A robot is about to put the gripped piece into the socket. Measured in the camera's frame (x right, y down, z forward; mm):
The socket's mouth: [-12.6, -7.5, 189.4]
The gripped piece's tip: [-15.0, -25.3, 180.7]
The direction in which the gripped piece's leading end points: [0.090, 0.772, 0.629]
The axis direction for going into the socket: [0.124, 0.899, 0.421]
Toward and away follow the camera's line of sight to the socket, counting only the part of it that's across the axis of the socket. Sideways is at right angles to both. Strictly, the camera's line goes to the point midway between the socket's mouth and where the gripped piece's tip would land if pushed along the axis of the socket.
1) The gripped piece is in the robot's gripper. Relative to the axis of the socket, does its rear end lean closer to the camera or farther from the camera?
closer
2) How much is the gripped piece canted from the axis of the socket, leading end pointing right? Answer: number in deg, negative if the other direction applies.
0
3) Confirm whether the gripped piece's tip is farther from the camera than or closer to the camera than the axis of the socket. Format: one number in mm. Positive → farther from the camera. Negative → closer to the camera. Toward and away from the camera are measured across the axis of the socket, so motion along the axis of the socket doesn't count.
-0.3
